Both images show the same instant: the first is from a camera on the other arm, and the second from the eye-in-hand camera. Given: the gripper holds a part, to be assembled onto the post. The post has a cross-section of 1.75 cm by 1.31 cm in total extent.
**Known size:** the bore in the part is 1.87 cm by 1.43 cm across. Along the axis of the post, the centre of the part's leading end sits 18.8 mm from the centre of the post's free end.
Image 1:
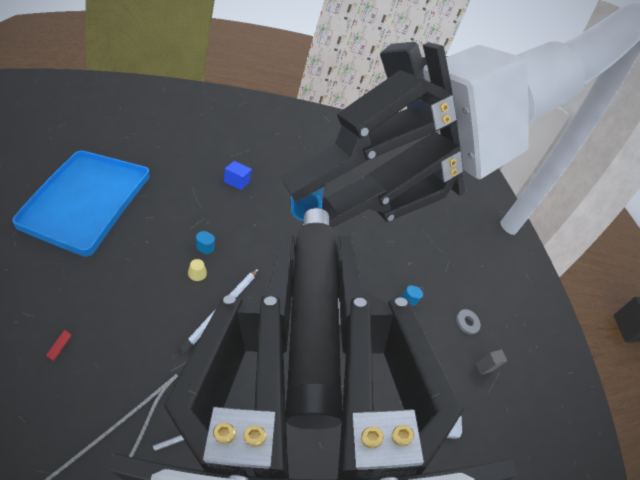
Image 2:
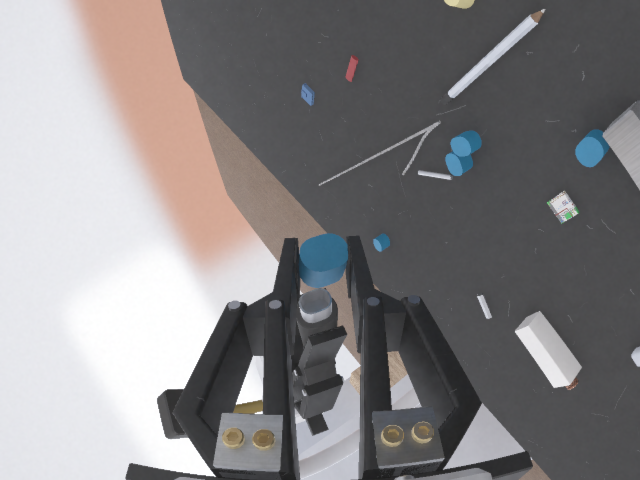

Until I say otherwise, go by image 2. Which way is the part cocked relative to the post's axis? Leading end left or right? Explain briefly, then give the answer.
Leading end at [321, 269]
10 mm back along its center line: [323, 259]
If it were straight, that would be at [320, 259]
The difference has a component of 2.4 px right
At about 2.16 px/mm, that's 2.4 / 2.16 = 1.1 mm
Its rear end leans asin(1.1 / 10) = 6° that way, so its leading end points left
=> left
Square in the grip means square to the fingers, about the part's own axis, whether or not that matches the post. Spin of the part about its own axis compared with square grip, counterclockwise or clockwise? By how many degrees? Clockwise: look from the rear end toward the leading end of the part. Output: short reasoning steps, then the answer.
Across its leading end, its midline runs from [300, 276] to [342, 262]
Square in the fingers, that would run from [298, 269] to [344, 269]
So it's rolled about 21° counterclockwise
=> counterclockwise, 21 degrees
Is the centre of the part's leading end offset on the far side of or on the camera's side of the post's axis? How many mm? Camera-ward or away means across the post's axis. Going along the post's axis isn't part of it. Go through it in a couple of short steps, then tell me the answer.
Image 2: leading end at [321, 269], post at [315, 301]
Image 1: leading end at [305, 206], post at [316, 220]
Let g be the gap along the axis, d the offset away from image 2's camera, and s the offset to the right in image 2
s ≈ 4.4 mm
In image 2 it looks 14.9 mm out along the axis: 0.41 g + 0.91 d - 0.03 s = 14.9
In image 1 it looks 8.2 mm out along the axis: 0.69 g - 0.22 d - 0.69 s = 8.2
Solving: g = 18.8 mm, d = 8.0 mm
=> far side, 8.0 mm
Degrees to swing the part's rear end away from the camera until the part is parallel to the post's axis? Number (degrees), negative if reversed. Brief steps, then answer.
Leading end at [321, 269]
10 mm back along its center line: [323, 259]
If it were straight, that would be at [320, 259]
The difference has a component of 0.7 px towards the camera
At about 1.85 px/mm, that's 0.7 / 1.85 = 0.4 mm
Its rear end leans asin(0.4 / 10) = 2° that way, so its leading end points away from the camera
=> 2
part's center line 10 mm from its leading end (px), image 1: [307, 197]
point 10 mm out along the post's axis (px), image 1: [316, 208]
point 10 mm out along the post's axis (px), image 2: [314, 292]
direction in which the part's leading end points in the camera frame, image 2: [-0.08, 0.53, 0.84]
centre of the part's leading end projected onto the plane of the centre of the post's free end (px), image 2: [322, 286]
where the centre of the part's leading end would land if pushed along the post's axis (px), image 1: [304, 229]
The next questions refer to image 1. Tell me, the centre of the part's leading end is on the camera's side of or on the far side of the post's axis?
far side
